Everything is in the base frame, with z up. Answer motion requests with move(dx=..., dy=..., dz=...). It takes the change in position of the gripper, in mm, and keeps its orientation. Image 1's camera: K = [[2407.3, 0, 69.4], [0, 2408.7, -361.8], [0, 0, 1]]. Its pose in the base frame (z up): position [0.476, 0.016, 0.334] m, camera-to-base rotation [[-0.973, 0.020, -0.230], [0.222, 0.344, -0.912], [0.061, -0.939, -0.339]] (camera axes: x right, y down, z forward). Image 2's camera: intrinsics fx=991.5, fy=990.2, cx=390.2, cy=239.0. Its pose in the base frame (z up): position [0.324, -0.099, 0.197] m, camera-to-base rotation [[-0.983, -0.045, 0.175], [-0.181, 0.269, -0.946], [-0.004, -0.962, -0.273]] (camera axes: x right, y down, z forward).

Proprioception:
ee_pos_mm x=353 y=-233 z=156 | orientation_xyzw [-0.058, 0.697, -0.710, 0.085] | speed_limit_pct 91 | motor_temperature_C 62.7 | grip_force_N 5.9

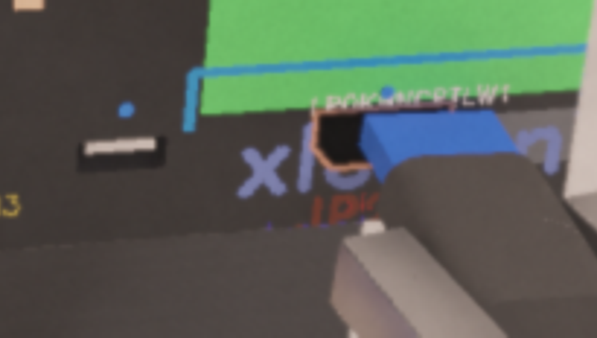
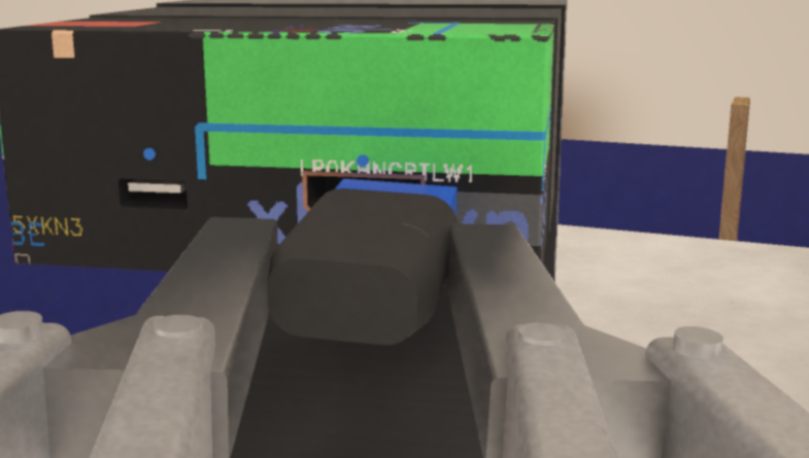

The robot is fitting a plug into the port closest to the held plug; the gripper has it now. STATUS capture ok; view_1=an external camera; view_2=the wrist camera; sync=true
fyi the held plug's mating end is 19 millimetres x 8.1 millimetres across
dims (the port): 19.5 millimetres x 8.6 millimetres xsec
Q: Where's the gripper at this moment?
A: x=353 y=-233 z=156
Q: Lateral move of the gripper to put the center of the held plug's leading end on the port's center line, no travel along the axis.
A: move(dx=6, dy=0, dz=0)
